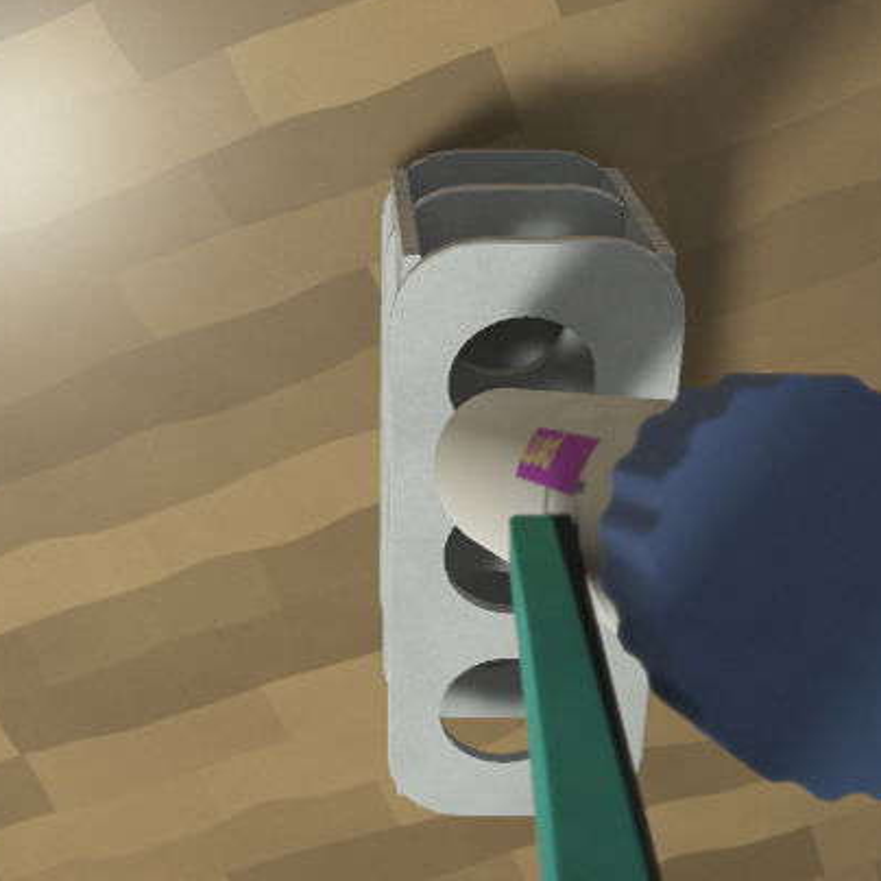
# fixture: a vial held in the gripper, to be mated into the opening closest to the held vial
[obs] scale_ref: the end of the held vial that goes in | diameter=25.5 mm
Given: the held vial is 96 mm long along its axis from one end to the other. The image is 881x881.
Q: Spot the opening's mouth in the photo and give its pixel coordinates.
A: (522, 383)
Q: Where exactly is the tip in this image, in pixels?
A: (507, 467)
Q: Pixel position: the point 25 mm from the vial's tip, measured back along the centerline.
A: (555, 483)
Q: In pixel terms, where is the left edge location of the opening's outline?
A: (450, 400)
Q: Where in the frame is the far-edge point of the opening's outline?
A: (538, 444)
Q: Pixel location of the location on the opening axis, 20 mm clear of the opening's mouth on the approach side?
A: (543, 453)
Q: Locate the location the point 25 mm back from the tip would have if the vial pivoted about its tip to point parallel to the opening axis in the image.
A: (534, 576)
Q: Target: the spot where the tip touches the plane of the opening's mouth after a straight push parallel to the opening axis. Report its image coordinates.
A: (496, 418)
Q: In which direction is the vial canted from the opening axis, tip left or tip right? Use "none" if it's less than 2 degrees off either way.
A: left
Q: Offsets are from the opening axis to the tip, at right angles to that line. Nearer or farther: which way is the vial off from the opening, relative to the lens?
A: Farther
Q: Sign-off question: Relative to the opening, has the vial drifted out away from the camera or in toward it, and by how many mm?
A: Out away from the camera, 6 mm
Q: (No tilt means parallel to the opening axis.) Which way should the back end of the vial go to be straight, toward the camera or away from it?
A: Away from the camera, by 29°.
